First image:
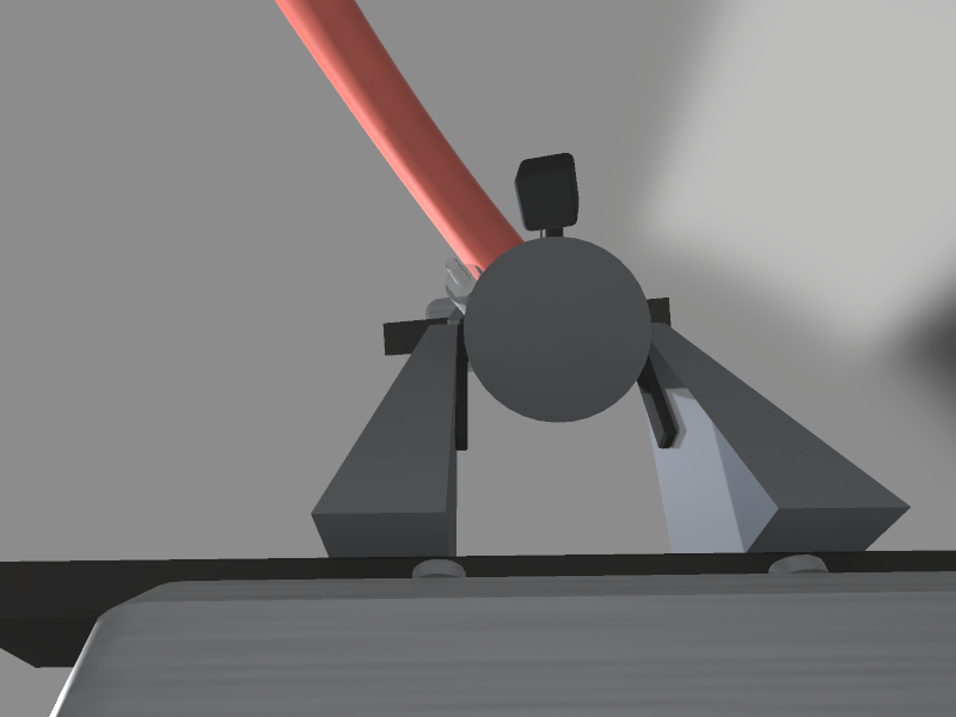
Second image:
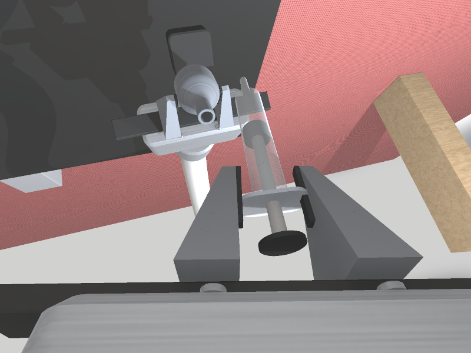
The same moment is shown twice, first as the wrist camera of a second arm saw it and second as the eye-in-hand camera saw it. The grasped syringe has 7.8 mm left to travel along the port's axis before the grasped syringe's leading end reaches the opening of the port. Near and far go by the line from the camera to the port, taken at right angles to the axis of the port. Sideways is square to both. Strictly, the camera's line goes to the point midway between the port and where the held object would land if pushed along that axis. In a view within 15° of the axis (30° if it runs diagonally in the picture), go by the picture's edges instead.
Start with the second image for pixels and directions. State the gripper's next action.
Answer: Tilt the grasped syringe's back end 11 degrees right and 3 degrees towards the camera, pivoting on its leading end. Shift the grasped syringe 27.4 mm left and 14.4 mm away from the camera. Then slide it straight in.
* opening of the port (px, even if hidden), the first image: (535, 349)
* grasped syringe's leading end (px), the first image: (451, 263)
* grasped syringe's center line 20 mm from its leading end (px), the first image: (468, 287)
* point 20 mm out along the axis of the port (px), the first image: (529, 355)
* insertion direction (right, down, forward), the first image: [-0.03, -0.06, -1.00]
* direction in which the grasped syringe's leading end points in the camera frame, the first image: [-0.19, -0.18, -0.97]
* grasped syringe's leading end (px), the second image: (243, 79)
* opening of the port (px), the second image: (206, 117)
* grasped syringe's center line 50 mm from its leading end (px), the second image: (259, 146)
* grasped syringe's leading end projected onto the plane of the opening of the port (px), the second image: (239, 73)
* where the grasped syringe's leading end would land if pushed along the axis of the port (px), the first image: (449, 256)
